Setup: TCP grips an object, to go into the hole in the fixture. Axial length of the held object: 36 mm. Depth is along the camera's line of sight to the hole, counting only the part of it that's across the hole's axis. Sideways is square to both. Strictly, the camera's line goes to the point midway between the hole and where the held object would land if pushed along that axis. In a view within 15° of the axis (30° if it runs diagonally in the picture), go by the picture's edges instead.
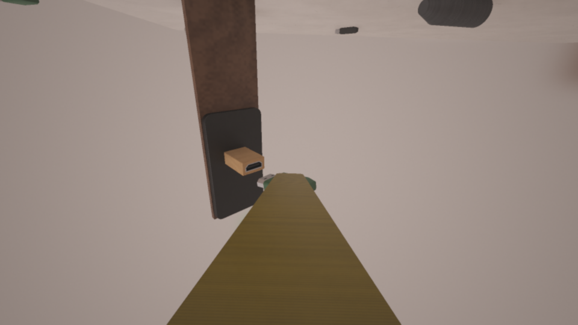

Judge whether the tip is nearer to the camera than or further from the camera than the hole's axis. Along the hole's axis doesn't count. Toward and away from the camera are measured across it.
Nearer
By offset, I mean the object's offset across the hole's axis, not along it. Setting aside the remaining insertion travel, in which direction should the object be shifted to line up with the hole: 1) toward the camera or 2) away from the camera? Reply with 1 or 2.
2
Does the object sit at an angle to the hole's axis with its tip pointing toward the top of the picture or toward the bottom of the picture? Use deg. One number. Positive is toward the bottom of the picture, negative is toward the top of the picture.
12
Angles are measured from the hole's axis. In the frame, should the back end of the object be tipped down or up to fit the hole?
down
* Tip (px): (265, 179)
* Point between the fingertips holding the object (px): (289, 183)
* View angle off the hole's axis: 40°
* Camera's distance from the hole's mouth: 18.1 cm
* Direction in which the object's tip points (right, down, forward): [-0.73, -0.11, 0.67]
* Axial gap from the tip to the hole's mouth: 29 mm
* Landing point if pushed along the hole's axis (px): (242, 164)
